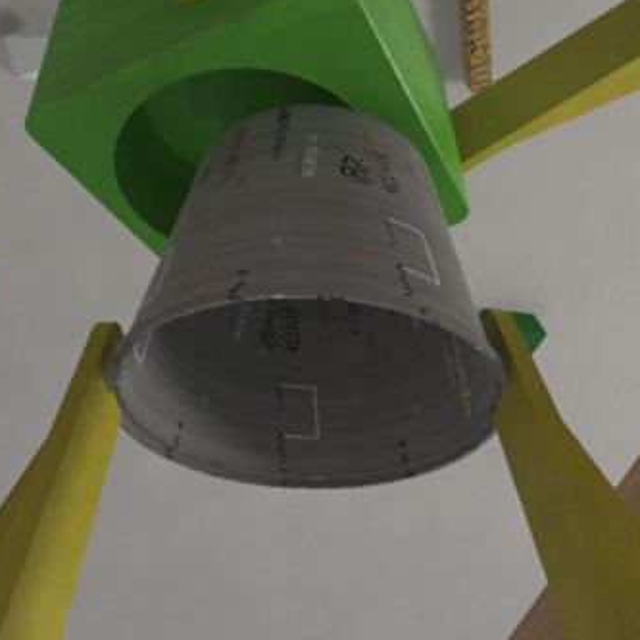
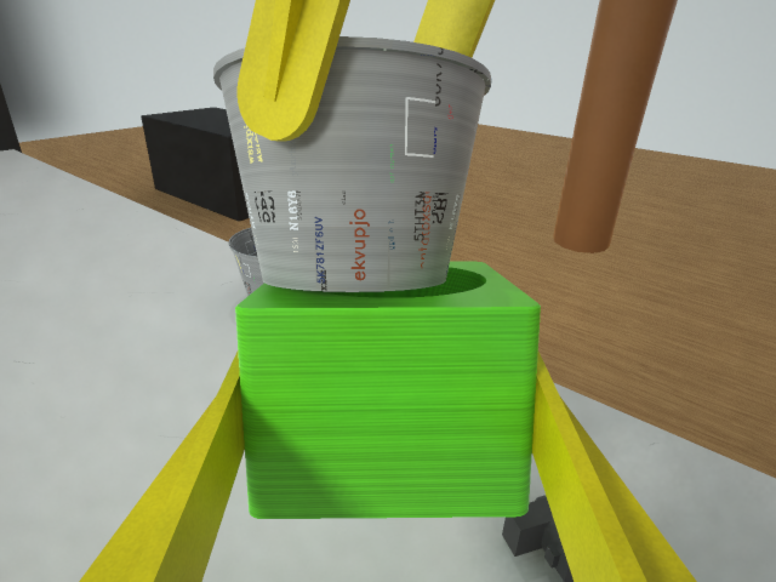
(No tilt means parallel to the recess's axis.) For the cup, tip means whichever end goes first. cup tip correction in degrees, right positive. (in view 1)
-3
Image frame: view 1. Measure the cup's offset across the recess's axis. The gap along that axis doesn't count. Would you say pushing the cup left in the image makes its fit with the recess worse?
No
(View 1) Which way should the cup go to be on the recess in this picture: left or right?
left
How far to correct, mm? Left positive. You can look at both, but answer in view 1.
15 mm
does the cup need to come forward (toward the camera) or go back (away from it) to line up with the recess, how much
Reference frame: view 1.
forward, 5 mm
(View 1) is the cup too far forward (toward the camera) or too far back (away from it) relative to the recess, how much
too far back, 5 mm
